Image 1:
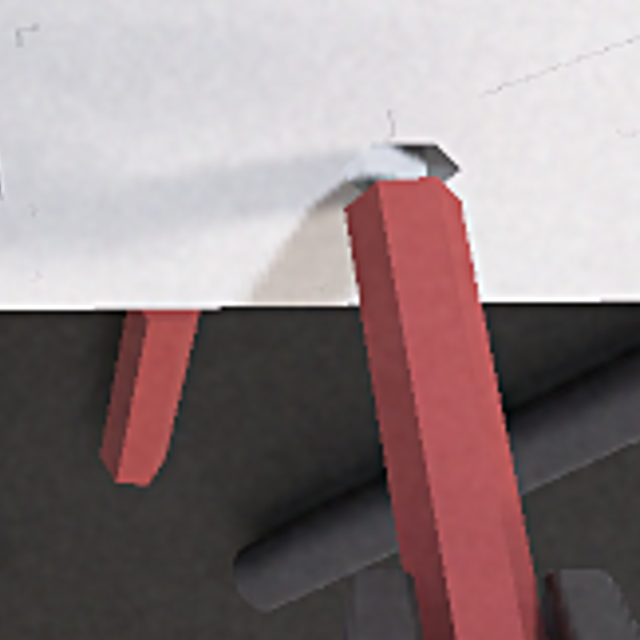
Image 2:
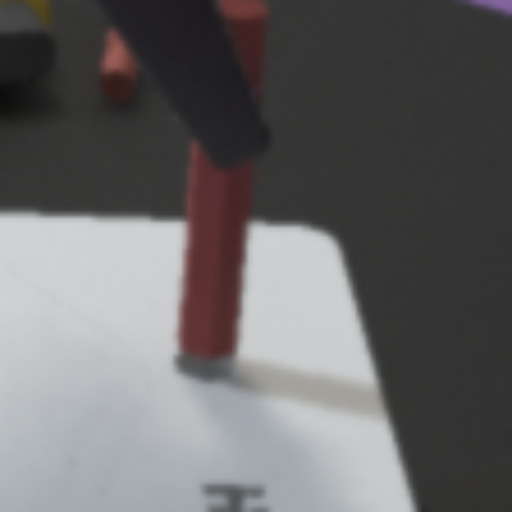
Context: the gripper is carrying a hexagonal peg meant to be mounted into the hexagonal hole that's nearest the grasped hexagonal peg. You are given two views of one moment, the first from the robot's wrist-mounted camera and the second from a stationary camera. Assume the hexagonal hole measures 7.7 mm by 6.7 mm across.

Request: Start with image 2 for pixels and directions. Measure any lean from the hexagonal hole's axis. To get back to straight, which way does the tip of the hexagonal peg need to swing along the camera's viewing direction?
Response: Away from the camera
